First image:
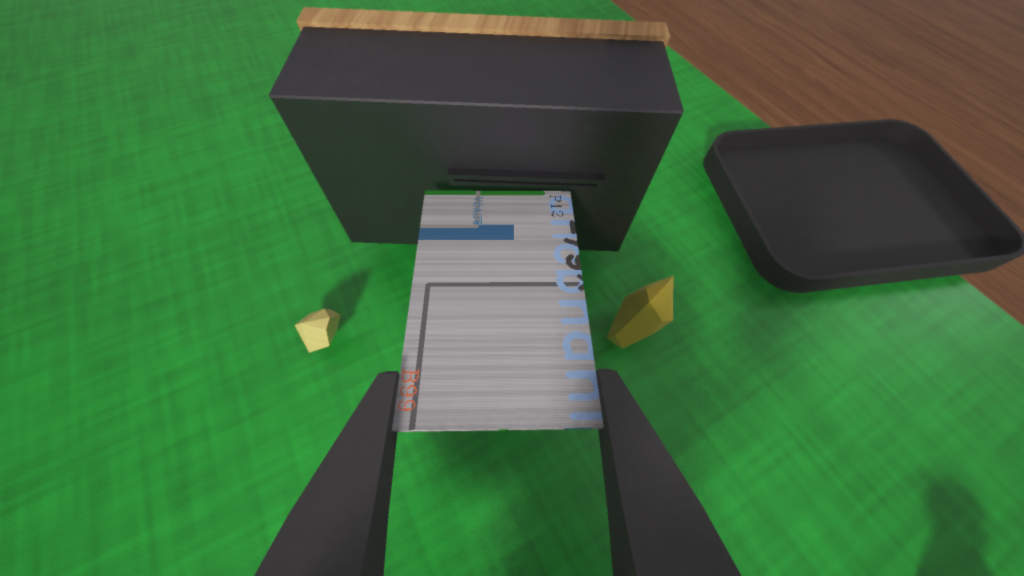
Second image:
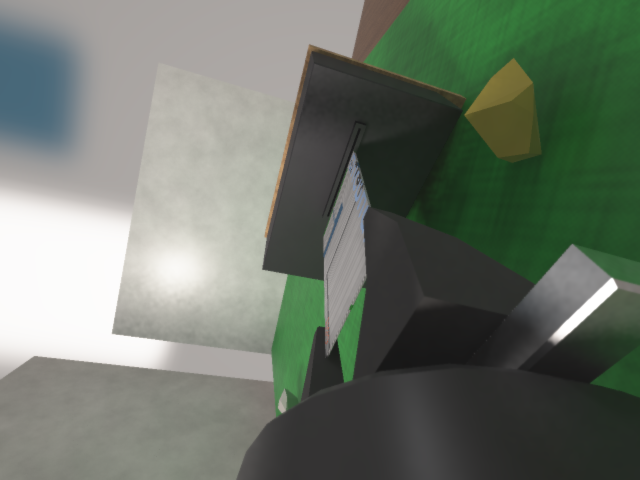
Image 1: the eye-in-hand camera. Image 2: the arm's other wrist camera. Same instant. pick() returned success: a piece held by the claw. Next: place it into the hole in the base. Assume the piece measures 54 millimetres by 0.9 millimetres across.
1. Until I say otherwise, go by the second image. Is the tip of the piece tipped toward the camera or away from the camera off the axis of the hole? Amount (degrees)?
Away, 4°

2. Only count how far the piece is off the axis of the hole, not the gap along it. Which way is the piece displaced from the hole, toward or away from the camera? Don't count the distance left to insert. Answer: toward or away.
away

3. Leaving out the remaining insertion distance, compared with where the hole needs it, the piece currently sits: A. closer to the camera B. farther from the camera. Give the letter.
B

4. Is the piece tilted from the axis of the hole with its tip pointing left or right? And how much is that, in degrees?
Right, 2°
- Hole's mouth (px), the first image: (525, 182)
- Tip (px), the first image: (498, 191)
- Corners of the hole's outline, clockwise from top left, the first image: (456, 178), (594, 184), (594, 186), (456, 181)
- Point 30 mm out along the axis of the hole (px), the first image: (525, 247)
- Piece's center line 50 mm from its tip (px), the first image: (498, 307)
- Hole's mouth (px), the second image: (342, 176)
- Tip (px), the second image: (338, 196)
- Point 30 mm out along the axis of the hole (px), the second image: (348, 204)
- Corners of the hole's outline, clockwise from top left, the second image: (358, 130), (360, 130), (329, 215), (327, 214)
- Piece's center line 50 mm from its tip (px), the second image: (343, 248)
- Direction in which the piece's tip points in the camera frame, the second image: [0.00, -0.56, 0.83]
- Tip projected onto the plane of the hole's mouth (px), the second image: (337, 192)
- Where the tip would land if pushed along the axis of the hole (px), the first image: (498, 182)
